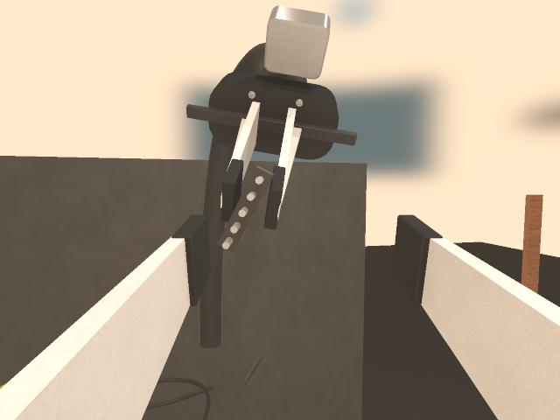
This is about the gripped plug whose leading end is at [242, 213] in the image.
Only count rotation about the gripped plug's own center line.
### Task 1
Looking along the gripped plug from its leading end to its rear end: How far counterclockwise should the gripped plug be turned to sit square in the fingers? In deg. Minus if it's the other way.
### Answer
+18
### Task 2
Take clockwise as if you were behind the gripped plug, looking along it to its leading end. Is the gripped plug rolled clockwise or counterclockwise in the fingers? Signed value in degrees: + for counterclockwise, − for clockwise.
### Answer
+18
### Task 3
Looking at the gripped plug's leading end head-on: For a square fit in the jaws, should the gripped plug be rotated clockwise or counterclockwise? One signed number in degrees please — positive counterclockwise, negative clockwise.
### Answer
+18
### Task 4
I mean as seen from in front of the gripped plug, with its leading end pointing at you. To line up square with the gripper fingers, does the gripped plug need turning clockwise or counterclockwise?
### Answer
Counterclockwise
